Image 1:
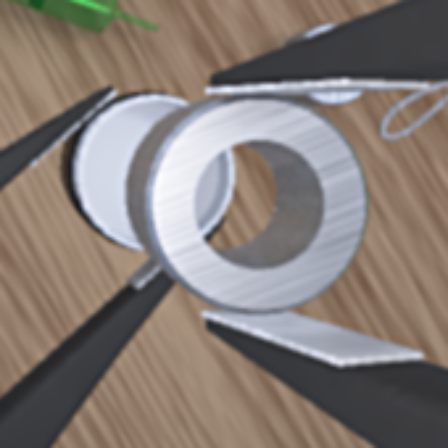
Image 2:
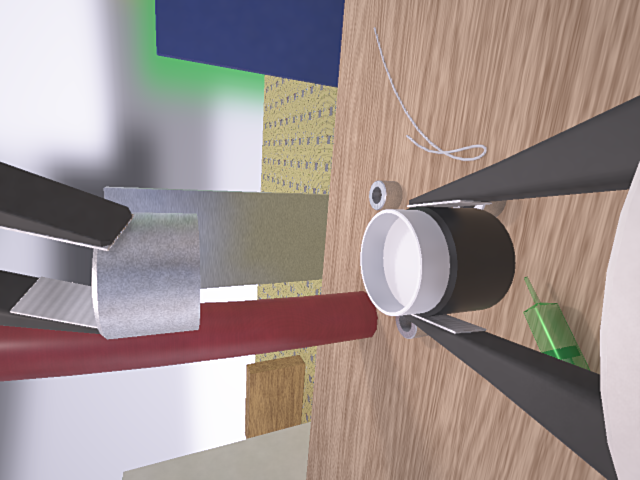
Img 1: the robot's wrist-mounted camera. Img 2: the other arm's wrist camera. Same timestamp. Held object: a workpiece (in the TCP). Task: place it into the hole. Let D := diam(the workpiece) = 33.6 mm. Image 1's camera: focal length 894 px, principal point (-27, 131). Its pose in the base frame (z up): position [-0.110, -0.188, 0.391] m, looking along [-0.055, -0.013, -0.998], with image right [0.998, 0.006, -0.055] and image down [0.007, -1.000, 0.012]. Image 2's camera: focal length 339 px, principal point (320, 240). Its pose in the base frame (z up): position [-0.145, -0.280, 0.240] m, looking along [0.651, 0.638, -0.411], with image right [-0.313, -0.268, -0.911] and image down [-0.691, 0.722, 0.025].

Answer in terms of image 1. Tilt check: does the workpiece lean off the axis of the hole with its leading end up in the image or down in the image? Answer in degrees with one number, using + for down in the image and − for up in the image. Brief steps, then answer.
Leading end at (220, 193)
20 mm back along its center line: (253, 203)
If it were straight, that would be at (253, 203)
The difference has a component of 0.0 px down in the image
At about 6.52 px/mm, that's 0.0 / 6.52 = 0.0 mm
Its tail end leans asin(0.0 / 20) = 0° that way
Answer: 0

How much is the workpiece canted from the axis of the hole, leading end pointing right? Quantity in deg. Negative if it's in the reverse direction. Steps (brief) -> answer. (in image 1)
Leading end at (220, 193)
20 mm back along its center line: (253, 203)
If it were straight, that would be at (253, 203)
The difference has a component of 0.0 px left
At about 6.58 px/mm, that's 0.0 / 6.58 = 0.0 mm
Its tail end leans asin(0.0 / 20) = 0° that way
Answer: 0
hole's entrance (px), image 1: (156, 173)
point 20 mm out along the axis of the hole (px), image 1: (171, 178)
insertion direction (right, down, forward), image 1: [0.03, 0.00, 1.00]
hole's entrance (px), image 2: (386, 262)
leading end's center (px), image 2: (196, 270)
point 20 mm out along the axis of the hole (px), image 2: (337, 264)
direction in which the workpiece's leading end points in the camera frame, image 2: [0.92, -0.01, 0.39]
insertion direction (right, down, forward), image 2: [0.92, -0.01, 0.39]
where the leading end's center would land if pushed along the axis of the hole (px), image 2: (386, 262)
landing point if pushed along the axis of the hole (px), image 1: (154, 174)
